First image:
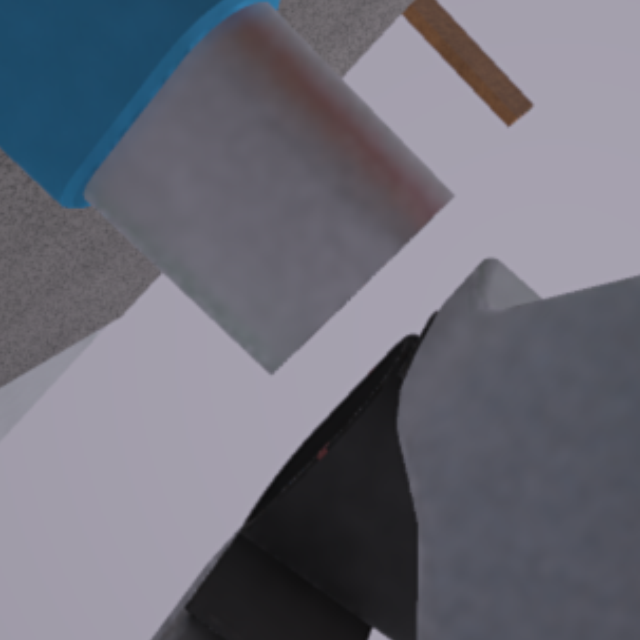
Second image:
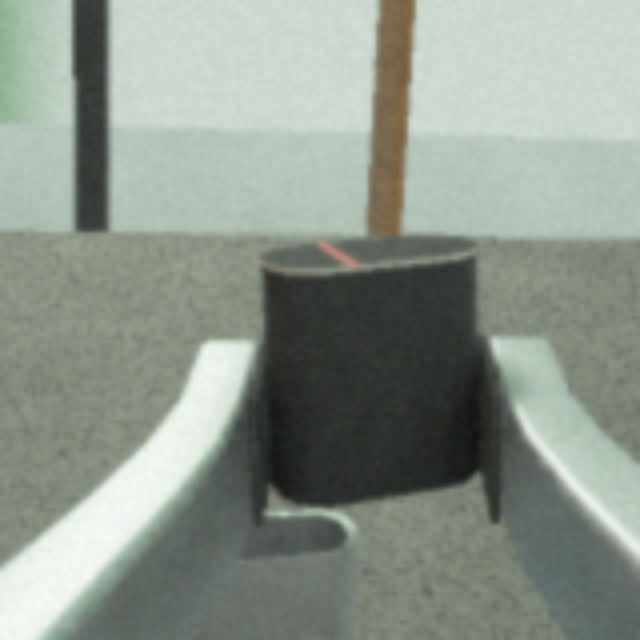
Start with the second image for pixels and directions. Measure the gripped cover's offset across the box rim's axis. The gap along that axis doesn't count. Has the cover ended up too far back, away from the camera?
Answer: Yes
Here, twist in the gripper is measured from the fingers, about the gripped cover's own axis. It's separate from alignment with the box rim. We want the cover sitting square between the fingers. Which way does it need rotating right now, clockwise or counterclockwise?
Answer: It needs rotating clockwise, by 18°.
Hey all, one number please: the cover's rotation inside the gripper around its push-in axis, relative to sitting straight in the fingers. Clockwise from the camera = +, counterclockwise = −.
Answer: -18°
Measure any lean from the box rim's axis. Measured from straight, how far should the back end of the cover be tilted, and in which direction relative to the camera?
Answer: 4°, toward the camera
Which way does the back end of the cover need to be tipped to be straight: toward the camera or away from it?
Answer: The back end needs to be tipped toward the camera.
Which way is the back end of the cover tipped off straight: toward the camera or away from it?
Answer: The back end is tipped away from the camera.
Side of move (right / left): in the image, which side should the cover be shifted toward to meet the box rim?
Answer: Left
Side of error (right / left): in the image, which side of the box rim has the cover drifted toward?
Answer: Right
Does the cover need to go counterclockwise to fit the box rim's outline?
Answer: No
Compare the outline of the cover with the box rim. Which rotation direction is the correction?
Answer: Clockwise
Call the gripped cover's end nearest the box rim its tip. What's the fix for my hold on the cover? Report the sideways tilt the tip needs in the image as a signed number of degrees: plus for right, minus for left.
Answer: -5°
